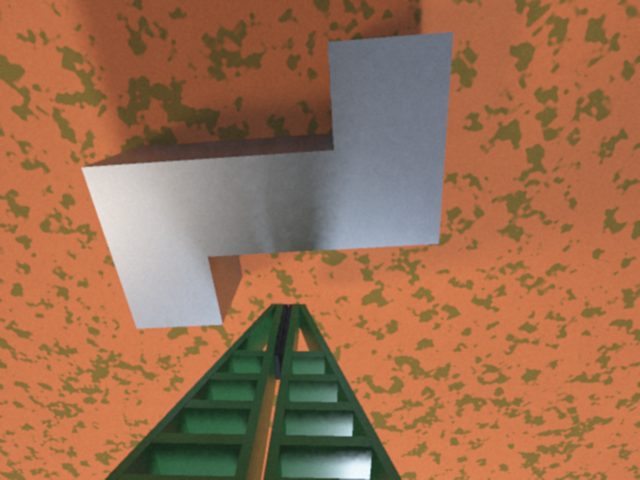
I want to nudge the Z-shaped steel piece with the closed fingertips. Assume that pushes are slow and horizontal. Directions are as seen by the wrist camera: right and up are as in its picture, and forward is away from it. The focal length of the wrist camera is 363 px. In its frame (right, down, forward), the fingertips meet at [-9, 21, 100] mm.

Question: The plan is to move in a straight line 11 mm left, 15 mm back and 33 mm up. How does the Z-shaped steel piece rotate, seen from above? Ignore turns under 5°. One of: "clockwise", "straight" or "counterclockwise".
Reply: clockwise

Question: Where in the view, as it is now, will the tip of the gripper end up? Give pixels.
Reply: [235, 189]

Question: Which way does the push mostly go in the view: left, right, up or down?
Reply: up

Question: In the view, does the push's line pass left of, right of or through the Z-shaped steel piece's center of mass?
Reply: Left of it
